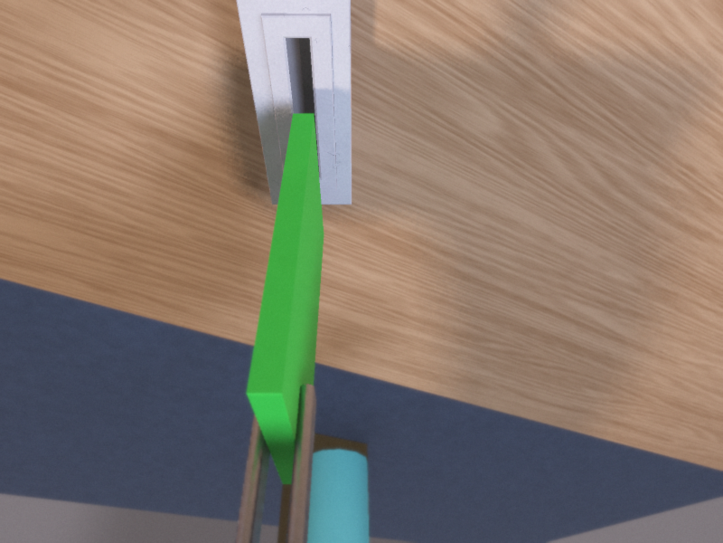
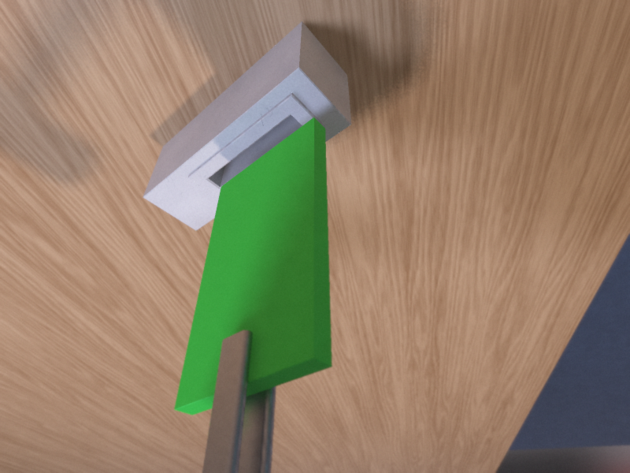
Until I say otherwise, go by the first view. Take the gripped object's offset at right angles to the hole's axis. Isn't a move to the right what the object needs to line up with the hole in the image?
No
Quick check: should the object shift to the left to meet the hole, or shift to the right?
It should shift to the left.
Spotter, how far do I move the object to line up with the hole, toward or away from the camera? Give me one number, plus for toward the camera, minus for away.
+13.5 mm
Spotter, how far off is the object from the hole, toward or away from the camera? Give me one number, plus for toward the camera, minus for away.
-13.5 mm
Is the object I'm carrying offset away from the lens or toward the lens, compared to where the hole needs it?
It's offset away from the lens.
